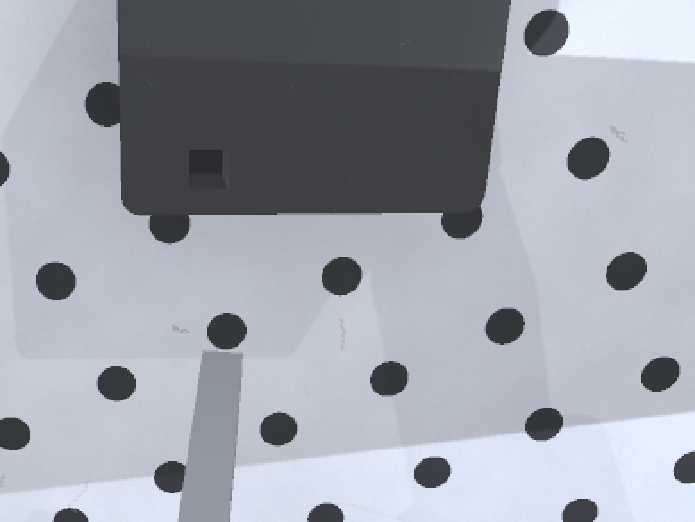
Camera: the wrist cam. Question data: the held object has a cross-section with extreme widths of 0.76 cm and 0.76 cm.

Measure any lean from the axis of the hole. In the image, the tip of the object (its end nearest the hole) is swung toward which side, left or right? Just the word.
right
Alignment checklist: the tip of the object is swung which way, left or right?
right
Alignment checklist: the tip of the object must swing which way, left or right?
left
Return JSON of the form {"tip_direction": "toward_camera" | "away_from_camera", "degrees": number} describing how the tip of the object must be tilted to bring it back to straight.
{"tip_direction": "away_from_camera", "degrees": 12}
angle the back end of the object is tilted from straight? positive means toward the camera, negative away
-12°
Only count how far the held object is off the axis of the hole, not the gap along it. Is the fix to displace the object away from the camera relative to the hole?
No
